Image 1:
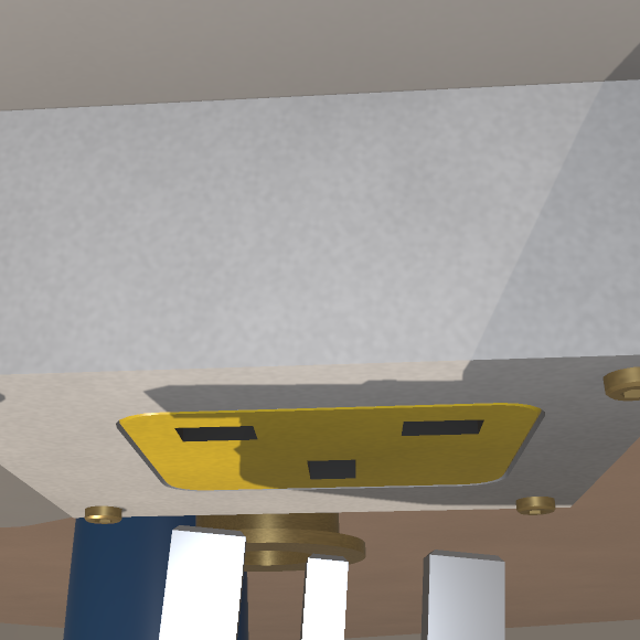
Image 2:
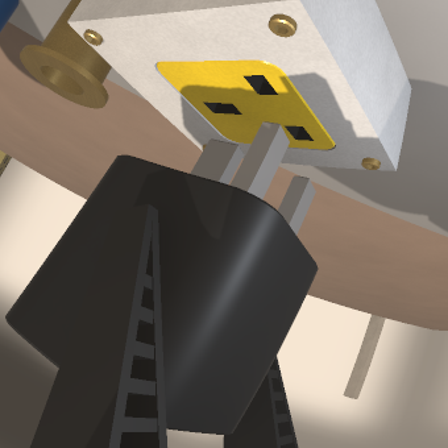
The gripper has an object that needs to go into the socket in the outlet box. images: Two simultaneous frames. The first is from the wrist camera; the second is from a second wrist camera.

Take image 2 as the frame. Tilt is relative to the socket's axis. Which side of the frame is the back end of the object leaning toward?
Left

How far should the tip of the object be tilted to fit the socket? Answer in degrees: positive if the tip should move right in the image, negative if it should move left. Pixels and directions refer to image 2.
-6.0°

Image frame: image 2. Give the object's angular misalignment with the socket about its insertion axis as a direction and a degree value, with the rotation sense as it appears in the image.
clockwise 4.6 deg

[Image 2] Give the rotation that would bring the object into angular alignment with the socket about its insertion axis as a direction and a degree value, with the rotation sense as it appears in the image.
anticlockwise 4.6 deg

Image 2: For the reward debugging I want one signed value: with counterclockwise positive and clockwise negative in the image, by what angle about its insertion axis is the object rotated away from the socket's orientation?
-4.6°

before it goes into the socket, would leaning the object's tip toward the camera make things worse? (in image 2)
no

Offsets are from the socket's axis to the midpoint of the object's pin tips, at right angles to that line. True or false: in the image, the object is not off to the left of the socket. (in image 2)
True

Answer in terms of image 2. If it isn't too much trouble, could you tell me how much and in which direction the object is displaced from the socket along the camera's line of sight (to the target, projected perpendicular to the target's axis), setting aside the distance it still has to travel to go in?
4.1 mm toward the camera
